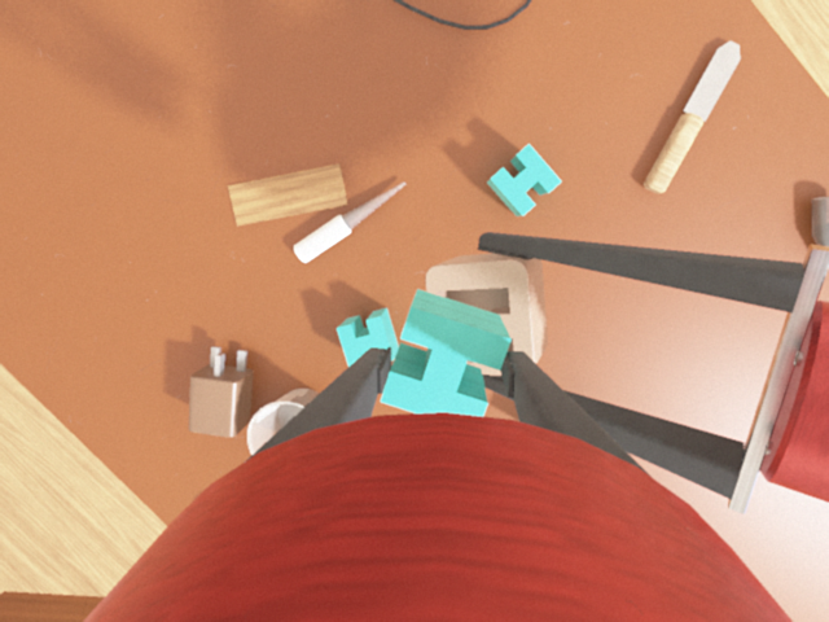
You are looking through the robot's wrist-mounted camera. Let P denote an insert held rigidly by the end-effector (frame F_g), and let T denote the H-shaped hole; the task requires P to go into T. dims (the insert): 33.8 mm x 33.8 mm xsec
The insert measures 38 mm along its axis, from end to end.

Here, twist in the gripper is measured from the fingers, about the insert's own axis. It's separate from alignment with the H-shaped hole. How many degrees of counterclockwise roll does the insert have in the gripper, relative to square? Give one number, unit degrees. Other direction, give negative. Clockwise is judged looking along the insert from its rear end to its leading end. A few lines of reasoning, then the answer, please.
Across its leading end, its midline runs from [404, 328] to [485, 354]
Square in the fingers, that would run from [402, 340] to [488, 342]
So it's rolled about 17° clockwise
So: -17
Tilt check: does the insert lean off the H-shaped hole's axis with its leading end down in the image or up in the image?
Down
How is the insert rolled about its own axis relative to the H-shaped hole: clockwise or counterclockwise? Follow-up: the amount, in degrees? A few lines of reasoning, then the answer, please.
Across its leading end, its midline runs from [404, 328] to [485, 354]
Matched to the H-shaped hole, that would run from [403, 346] to [488, 337]
So it's rolled about 24° clockwise
So: 24 deg clockwise
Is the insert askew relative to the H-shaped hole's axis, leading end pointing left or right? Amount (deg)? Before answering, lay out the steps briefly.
Leading end at [445, 341]
30 mm back along its center line: [444, 364]
If it were straight, that would be at [414, 366]
The difference has a component of 28.7 px right
At about 2.72 px/mm, that's 28.7 / 2.72 = 10.6 mm
Its rear end leans asin(10.6 / 30) = 21° that way, so its leading end points left
So: 21 deg left
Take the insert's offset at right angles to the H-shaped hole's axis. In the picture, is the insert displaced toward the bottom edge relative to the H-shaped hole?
No
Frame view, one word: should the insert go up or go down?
down
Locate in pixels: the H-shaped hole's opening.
[474, 326]
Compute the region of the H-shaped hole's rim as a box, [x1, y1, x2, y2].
[436, 288, 514, 363]
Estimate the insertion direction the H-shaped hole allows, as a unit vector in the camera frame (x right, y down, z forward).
[0.41, -0.23, 0.88]
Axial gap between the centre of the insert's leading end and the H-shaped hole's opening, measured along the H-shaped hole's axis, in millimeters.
34.8 mm
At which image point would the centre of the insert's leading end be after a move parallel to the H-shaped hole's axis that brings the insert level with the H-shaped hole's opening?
[472, 320]
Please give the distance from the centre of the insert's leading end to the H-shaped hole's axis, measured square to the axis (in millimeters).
2.9
